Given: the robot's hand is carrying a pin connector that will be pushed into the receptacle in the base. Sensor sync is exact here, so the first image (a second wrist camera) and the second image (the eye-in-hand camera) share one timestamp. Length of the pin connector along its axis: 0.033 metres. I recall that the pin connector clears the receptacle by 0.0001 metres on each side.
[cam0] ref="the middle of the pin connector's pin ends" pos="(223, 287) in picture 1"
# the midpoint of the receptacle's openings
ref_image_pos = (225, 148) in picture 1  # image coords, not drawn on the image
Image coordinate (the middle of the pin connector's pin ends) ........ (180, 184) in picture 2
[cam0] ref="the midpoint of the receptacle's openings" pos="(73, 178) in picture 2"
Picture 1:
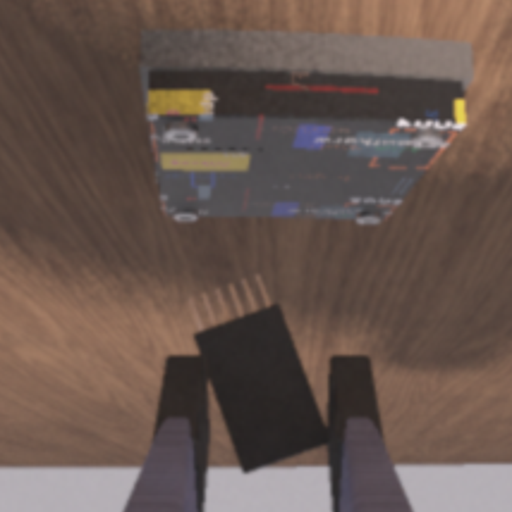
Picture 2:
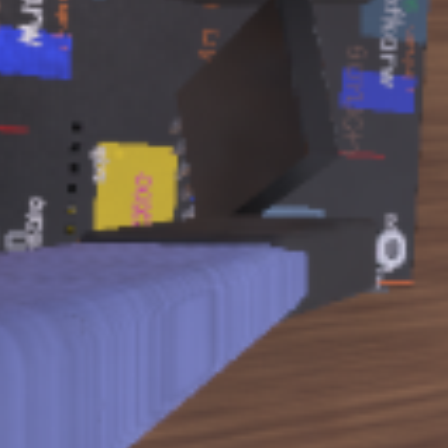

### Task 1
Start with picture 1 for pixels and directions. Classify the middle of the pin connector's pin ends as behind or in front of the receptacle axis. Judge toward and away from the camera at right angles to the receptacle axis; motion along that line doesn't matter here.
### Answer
behind
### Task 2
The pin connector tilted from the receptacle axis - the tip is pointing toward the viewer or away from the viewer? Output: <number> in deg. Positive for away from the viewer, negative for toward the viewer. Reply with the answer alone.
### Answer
6
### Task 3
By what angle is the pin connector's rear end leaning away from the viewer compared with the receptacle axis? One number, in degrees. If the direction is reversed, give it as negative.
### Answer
-6
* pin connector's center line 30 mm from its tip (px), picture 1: (281, 443)
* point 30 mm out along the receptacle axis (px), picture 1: (224, 309)
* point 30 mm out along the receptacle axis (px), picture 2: (190, 185)
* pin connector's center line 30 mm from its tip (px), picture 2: (296, 83)
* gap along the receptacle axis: 25.7 mm
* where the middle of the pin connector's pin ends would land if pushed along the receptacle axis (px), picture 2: (81, 179)
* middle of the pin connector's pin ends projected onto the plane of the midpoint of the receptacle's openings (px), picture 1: (224, 150)
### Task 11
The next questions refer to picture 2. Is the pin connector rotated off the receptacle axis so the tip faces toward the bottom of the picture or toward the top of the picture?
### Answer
down
